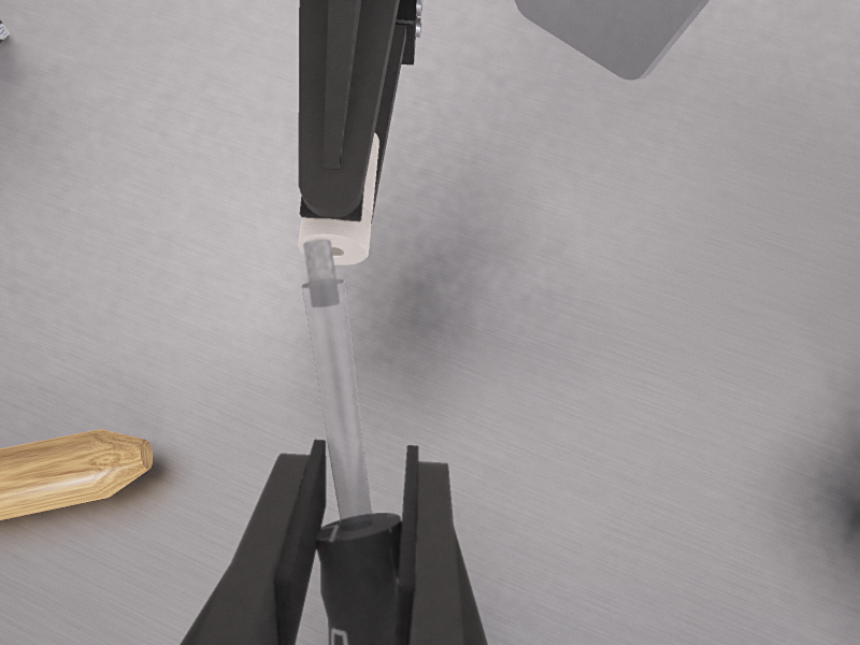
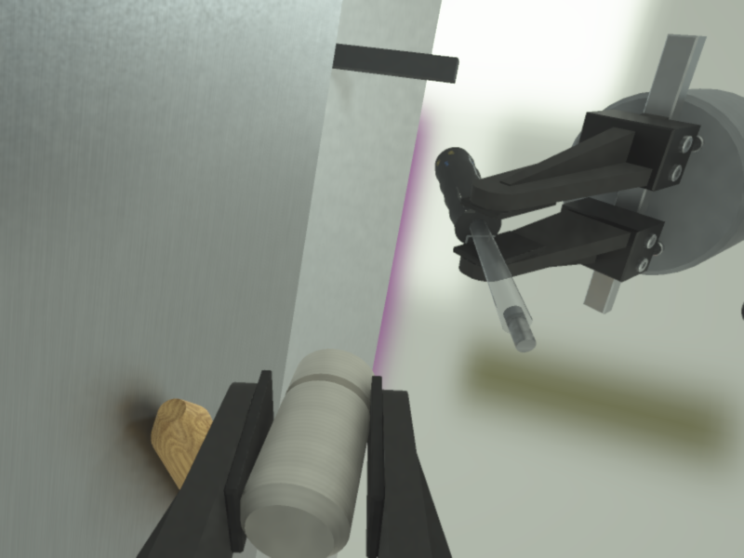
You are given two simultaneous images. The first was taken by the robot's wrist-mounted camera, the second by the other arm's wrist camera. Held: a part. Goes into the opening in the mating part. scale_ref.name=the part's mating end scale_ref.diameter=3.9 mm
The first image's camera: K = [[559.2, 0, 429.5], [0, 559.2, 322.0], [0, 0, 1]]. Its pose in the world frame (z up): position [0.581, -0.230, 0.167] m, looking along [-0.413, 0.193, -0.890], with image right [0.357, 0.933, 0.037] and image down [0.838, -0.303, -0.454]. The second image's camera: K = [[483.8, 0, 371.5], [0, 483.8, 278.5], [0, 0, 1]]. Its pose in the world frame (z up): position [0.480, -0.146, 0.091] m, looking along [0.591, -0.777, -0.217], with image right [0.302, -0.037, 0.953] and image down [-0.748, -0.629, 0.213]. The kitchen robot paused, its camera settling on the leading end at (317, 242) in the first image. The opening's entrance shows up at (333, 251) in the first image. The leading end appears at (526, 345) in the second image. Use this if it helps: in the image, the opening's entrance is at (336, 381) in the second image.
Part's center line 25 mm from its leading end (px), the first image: (342, 420)
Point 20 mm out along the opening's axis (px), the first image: (322, 345)
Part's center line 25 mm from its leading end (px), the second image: (492, 262)
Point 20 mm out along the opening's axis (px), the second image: (355, 319)
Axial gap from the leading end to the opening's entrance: 13.9 mm
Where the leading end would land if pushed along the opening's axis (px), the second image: (538, 395)
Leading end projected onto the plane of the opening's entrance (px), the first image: (328, 157)
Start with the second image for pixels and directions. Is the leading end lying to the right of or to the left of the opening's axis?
Right
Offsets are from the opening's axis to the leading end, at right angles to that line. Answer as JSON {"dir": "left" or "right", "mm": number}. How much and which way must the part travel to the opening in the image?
{"dir": "left", "mm": 33.6}
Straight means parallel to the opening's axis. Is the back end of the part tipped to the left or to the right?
left
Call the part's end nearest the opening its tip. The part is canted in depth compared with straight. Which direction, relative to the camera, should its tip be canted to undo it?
Toward the camera
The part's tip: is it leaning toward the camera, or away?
away
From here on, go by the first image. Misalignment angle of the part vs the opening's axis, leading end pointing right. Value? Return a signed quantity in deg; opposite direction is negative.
-15
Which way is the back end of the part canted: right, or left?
It's canted right.
